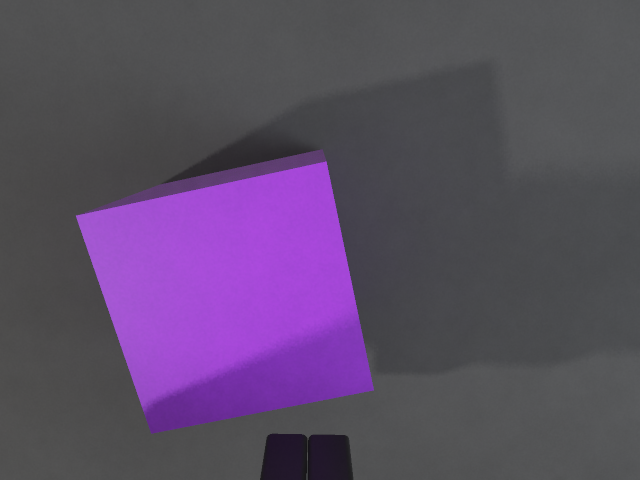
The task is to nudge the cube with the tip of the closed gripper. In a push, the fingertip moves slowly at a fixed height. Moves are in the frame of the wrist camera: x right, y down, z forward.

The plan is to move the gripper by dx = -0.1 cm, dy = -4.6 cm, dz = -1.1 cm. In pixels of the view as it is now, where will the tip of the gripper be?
(304, 304)

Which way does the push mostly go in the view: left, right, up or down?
up

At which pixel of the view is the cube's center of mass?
(249, 270)

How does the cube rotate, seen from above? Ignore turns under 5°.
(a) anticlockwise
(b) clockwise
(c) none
a

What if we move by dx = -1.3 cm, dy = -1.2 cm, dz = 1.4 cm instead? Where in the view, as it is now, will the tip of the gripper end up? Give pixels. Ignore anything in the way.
(268, 400)

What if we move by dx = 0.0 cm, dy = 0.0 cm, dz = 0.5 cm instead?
(307, 450)

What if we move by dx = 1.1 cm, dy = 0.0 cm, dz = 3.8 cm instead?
(338, 410)

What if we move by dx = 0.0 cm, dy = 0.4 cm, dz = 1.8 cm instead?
(308, 443)
